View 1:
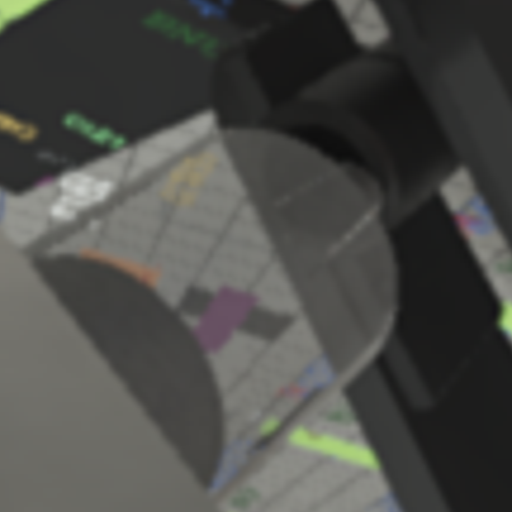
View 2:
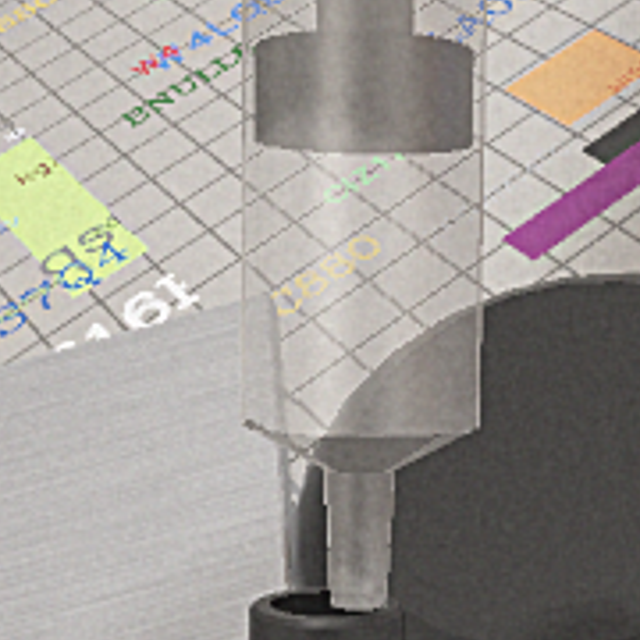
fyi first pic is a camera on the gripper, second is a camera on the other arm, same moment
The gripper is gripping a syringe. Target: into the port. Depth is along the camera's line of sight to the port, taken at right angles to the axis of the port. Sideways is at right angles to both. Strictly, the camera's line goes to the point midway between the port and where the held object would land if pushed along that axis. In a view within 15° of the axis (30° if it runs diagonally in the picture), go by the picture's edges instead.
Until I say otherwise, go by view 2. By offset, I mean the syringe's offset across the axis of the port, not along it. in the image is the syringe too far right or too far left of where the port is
too far right

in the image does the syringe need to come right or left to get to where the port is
left

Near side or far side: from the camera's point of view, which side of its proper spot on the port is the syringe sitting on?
Near side

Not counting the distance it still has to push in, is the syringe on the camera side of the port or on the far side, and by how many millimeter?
On the camera side, 1.6 mm.
